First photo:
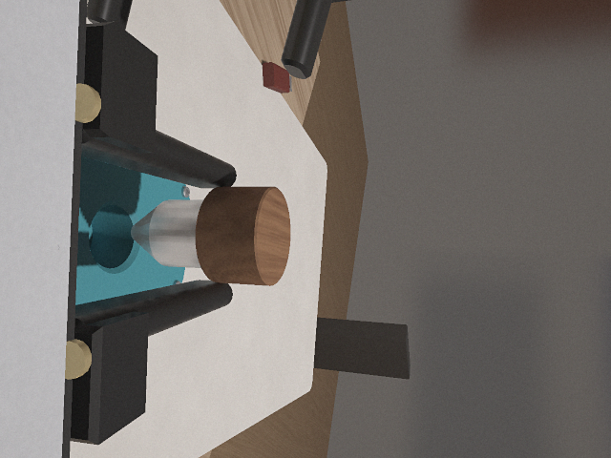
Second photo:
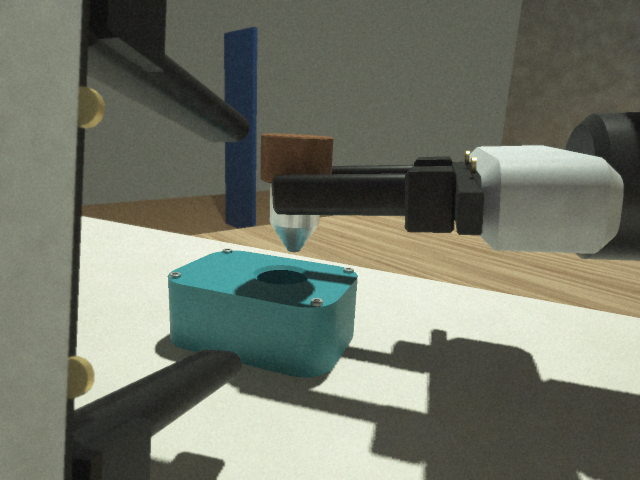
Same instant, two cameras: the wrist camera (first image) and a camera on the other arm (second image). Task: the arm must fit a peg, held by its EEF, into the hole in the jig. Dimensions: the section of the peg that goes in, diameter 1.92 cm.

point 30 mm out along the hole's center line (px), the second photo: (283, 201)
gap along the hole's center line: 11.1 mm
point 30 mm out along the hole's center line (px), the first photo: (201, 239)
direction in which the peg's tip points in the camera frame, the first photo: [-0.96, -0.02, 0.28]
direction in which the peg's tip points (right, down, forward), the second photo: [-0.05, 0.96, 0.26]
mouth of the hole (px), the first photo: (117, 236)

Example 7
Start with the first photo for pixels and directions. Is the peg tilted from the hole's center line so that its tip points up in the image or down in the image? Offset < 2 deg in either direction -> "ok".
ok

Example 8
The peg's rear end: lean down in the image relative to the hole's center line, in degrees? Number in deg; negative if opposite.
0
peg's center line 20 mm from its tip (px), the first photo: (195, 233)
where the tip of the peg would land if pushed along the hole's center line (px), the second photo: (292, 277)

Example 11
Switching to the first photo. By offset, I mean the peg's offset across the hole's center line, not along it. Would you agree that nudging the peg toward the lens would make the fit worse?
Yes

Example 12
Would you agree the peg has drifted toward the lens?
Yes
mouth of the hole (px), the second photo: (281, 274)
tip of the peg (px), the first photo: (136, 232)
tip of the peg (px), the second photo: (293, 250)
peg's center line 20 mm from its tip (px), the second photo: (295, 200)
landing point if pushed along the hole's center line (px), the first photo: (105, 231)
